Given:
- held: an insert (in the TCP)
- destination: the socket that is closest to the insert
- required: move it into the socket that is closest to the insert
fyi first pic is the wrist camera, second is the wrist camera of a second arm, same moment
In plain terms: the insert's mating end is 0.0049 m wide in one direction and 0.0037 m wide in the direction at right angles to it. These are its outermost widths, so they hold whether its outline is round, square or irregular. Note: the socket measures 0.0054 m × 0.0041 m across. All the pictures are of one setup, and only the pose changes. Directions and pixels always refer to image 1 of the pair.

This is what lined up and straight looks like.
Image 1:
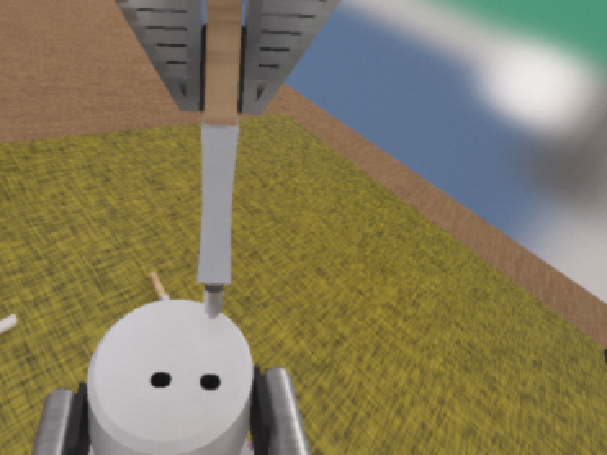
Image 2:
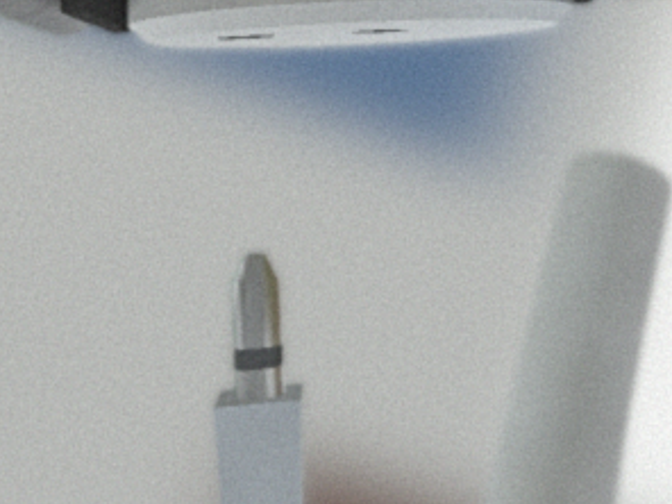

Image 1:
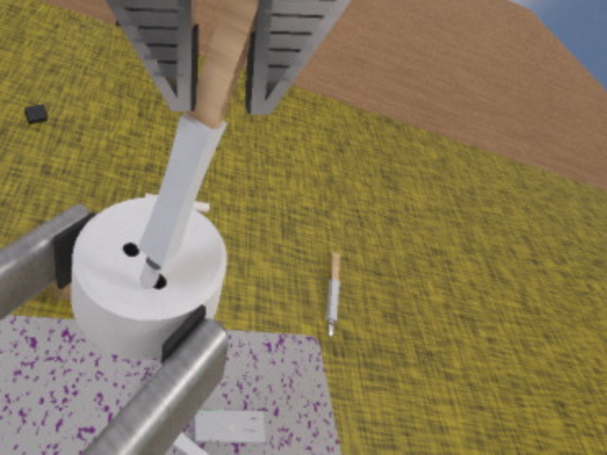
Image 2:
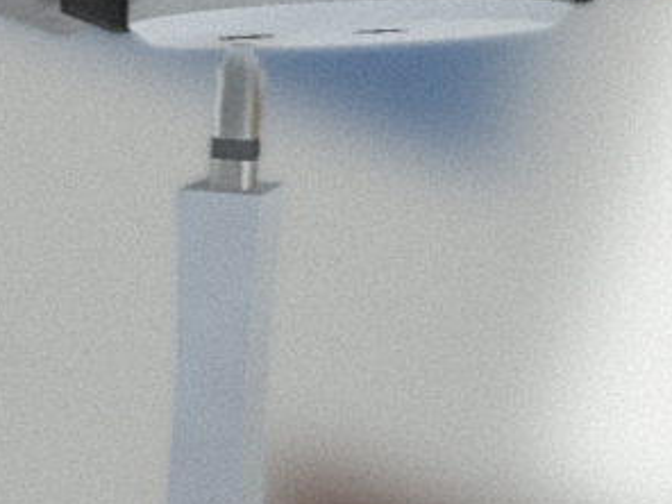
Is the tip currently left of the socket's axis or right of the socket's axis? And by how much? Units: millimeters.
3 mm left

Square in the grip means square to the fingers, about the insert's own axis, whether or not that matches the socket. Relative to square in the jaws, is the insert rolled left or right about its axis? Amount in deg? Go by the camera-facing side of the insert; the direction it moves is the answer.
29.2 degrees left

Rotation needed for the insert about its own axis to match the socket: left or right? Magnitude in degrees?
15.9 degrees left
